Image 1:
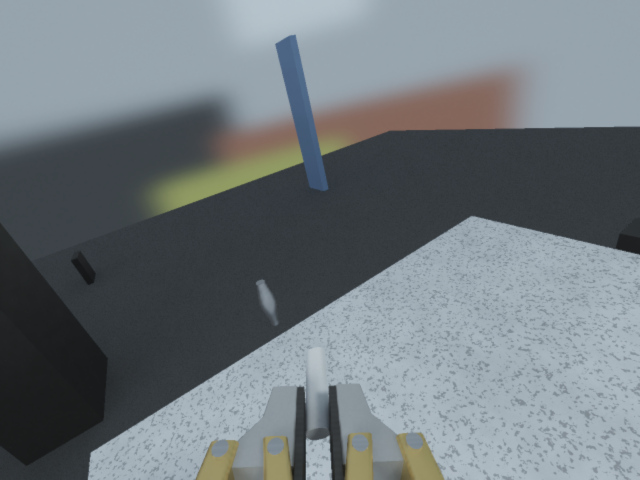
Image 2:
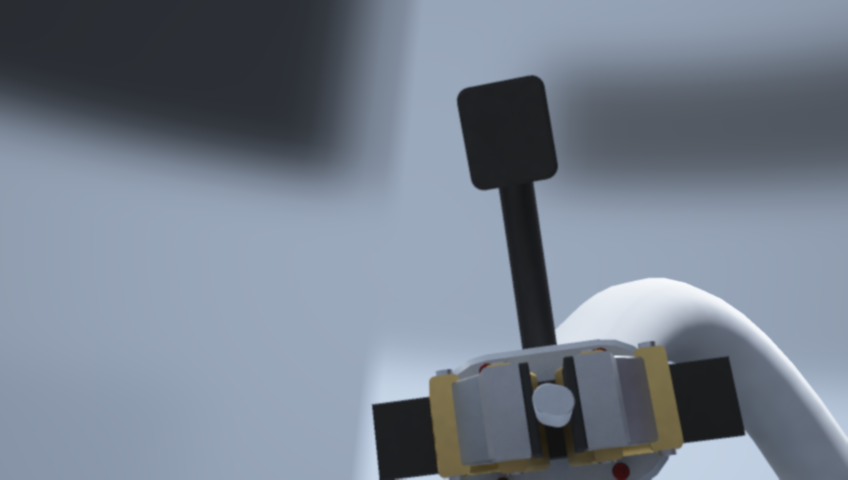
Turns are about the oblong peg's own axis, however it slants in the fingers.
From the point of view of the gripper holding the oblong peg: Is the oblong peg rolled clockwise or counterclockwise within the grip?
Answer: counterclockwise
